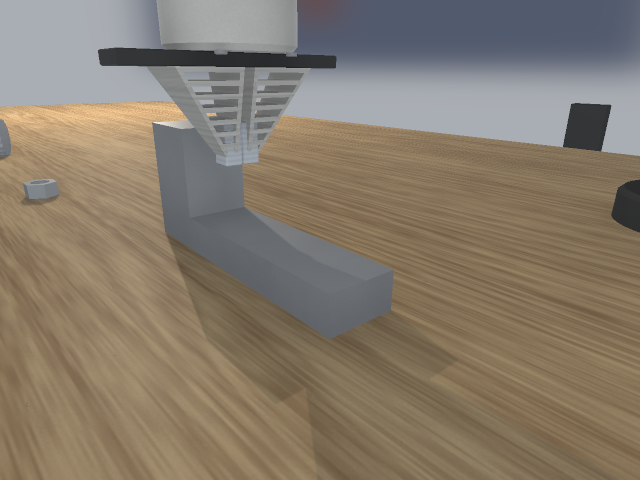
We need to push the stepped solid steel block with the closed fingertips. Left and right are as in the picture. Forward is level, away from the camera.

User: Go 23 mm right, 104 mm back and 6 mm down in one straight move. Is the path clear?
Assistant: Yes.
